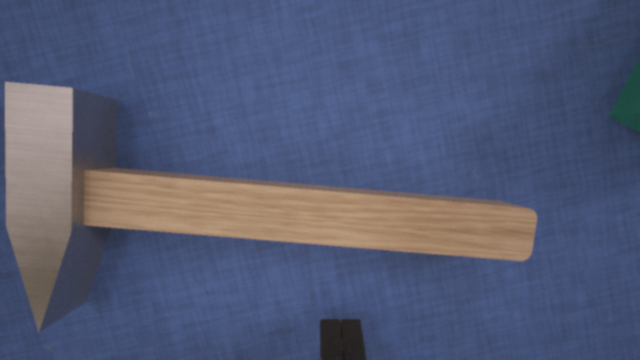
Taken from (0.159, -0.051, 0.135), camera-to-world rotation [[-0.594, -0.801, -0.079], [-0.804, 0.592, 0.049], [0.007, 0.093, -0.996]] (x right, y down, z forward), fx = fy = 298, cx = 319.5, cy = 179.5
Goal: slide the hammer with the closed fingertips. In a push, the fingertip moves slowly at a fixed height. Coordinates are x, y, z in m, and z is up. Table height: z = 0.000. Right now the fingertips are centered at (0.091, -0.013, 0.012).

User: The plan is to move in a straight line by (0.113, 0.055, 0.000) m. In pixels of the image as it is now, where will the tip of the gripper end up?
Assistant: (74, 199)

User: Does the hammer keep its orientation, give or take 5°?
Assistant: Yes.
